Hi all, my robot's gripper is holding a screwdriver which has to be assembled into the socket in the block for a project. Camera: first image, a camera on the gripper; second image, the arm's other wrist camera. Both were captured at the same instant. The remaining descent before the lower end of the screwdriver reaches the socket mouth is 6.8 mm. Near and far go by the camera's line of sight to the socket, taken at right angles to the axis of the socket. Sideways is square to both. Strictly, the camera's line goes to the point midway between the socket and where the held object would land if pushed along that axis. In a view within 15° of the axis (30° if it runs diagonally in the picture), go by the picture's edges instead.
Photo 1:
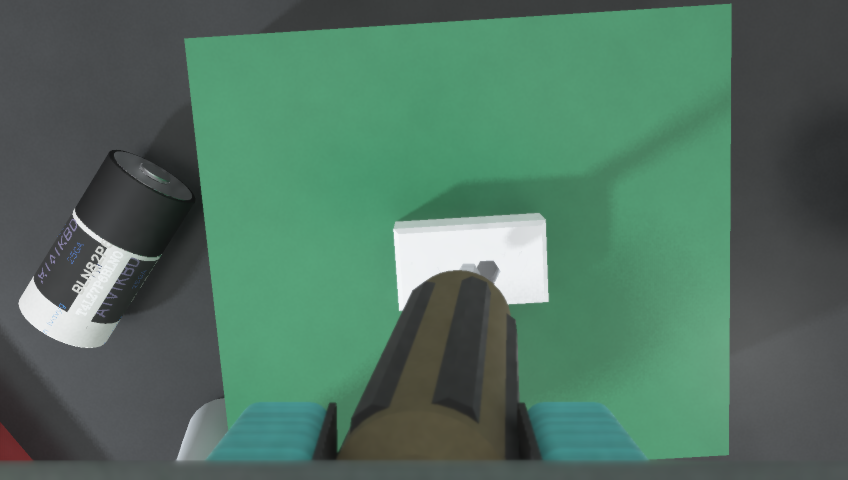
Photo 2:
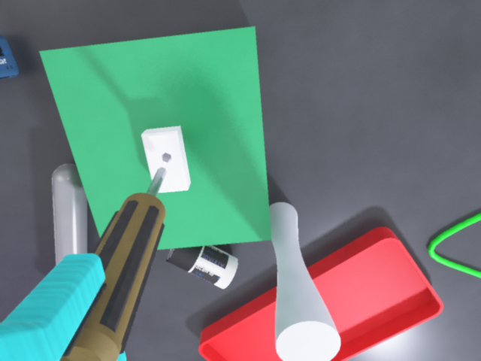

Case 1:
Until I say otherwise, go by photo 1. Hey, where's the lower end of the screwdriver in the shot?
[468, 273]

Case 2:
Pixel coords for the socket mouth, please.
[487, 272]

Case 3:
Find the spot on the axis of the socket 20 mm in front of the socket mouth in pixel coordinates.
[494, 294]

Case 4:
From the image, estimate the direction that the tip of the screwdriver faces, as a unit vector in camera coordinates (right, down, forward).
[0.10, -0.19, 0.98]

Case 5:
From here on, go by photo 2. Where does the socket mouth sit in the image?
[166, 157]

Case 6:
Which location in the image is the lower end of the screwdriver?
[162, 170]

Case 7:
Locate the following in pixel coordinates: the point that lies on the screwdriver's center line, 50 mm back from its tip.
[134, 232]

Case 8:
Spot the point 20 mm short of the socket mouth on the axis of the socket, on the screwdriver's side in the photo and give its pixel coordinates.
[157, 172]

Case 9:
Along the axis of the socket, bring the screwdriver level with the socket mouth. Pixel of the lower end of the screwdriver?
[165, 165]

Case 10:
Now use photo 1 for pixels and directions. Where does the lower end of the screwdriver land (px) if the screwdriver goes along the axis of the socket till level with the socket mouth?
[467, 266]

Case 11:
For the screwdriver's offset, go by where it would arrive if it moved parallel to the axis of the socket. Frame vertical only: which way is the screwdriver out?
Toward the top

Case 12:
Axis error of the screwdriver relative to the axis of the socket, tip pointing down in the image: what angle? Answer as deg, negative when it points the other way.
0

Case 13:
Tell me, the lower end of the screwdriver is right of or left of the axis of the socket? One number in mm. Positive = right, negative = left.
-4.5

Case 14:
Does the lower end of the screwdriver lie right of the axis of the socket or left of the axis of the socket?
Left

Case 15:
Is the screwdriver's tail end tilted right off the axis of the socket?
No

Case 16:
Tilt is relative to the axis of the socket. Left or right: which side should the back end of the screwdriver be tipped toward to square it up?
Right

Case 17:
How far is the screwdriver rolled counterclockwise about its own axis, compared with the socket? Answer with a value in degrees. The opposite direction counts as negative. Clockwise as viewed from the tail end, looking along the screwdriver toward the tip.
-4

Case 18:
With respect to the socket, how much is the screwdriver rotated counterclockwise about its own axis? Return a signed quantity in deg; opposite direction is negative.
-4

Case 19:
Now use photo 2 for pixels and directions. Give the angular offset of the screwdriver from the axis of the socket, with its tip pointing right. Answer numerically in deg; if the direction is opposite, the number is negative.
-4

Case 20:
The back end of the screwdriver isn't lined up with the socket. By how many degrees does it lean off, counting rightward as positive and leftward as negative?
+4°

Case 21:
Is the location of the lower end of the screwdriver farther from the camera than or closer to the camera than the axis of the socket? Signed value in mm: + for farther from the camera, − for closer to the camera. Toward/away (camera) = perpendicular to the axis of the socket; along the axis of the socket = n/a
4.4

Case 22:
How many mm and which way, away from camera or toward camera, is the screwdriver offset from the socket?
4.4 mm away from the camera.
